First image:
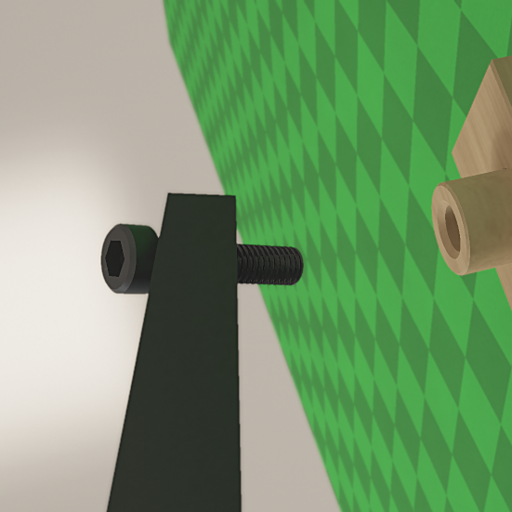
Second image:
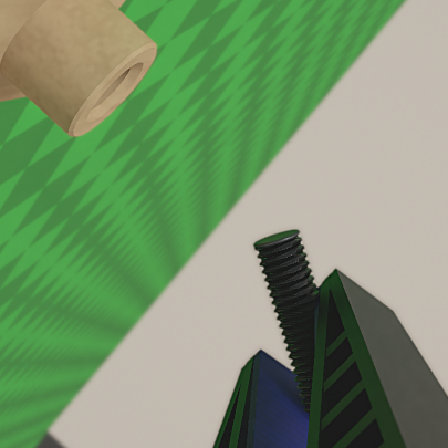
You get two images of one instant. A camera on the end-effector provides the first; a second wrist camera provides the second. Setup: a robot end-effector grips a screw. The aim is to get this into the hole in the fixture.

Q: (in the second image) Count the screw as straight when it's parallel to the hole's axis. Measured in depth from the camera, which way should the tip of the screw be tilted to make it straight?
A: Away from the camera
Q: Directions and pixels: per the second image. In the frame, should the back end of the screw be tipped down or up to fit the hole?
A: up
